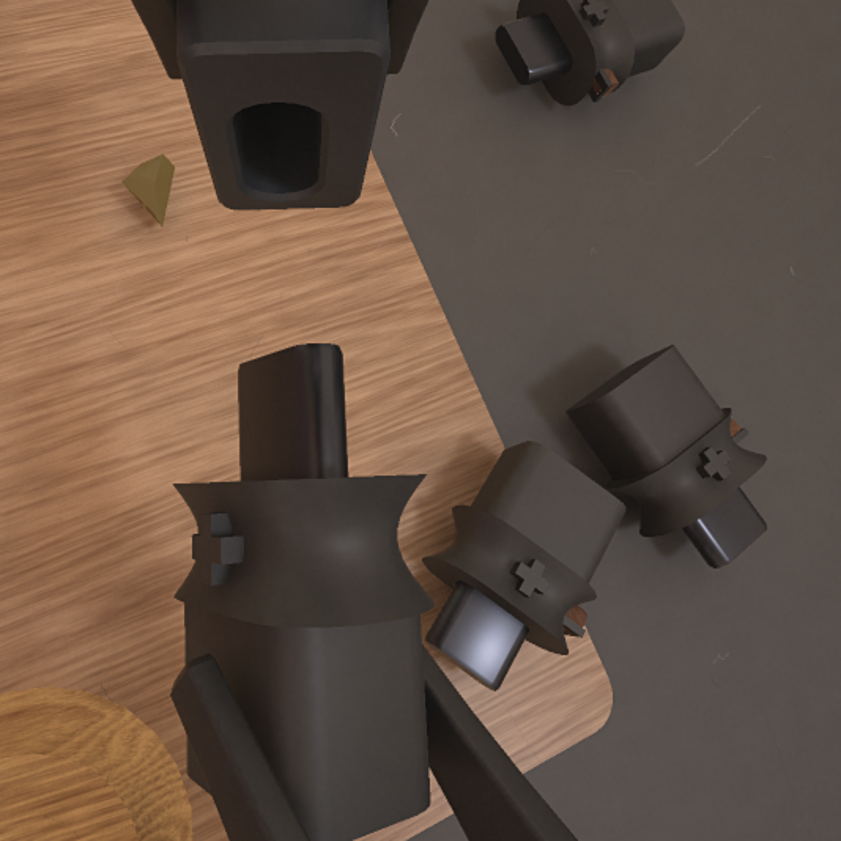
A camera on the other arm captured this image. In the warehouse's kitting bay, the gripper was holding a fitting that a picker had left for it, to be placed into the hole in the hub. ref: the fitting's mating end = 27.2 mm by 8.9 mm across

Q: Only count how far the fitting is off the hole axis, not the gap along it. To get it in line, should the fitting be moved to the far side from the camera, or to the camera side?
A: To the camera side, 20.1 mm.
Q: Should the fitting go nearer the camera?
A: Yes
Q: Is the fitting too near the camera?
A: No
